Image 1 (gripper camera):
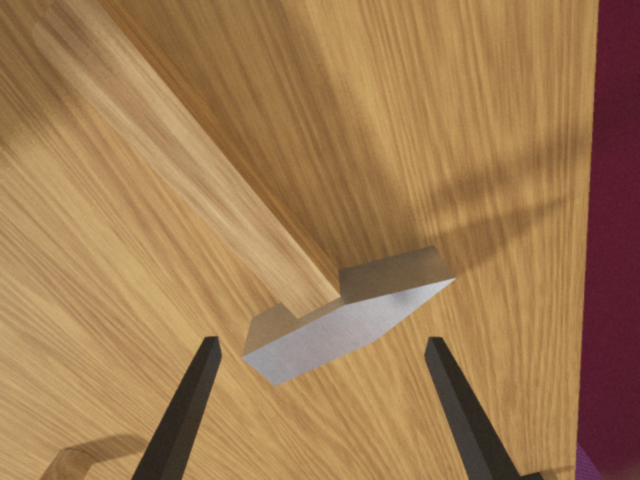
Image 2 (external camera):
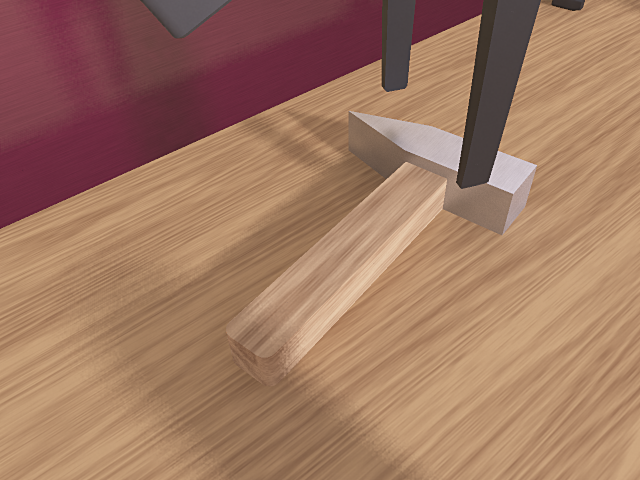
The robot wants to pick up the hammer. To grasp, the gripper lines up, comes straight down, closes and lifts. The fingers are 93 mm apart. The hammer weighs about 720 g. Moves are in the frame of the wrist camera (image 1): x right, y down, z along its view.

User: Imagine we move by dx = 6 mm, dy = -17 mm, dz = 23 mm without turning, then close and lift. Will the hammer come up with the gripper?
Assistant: No.
